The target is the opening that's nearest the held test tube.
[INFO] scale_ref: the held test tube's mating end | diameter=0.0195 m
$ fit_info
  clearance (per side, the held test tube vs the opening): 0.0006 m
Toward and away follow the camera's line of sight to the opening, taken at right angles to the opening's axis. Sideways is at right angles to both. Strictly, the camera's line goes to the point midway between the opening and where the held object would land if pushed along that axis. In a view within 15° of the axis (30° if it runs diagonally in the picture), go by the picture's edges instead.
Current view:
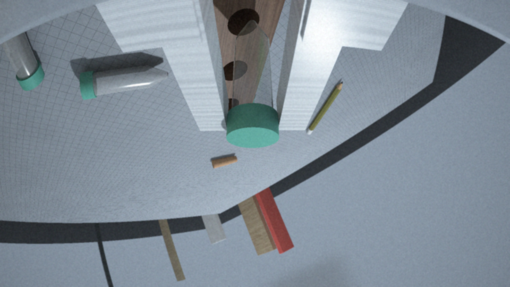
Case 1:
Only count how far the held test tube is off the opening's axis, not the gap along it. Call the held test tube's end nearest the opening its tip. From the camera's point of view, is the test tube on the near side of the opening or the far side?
The far side.
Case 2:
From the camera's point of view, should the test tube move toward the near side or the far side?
Toward the near side.
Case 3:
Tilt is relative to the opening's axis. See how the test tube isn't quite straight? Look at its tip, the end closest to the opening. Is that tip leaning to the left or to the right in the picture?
Right
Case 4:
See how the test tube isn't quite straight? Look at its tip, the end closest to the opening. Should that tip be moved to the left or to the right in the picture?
Left
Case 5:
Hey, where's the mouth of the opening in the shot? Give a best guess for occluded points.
(243, 22)
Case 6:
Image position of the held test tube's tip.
(252, 23)
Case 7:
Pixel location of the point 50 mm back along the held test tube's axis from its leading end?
(252, 87)
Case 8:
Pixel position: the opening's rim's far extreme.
(250, 32)
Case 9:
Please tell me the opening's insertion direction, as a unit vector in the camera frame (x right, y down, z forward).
[-0.36, -0.84, 0.40]
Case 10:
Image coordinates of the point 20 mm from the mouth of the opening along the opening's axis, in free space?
(255, 41)
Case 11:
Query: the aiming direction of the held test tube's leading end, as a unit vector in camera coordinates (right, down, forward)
[-0.01, -0.93, 0.37]
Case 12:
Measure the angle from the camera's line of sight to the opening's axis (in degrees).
39°
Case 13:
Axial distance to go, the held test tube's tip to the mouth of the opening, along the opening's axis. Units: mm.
1.0 mm
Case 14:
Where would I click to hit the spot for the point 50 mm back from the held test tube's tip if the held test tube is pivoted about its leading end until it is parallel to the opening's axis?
(288, 79)
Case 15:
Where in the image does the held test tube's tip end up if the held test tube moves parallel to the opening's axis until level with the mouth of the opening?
(251, 22)
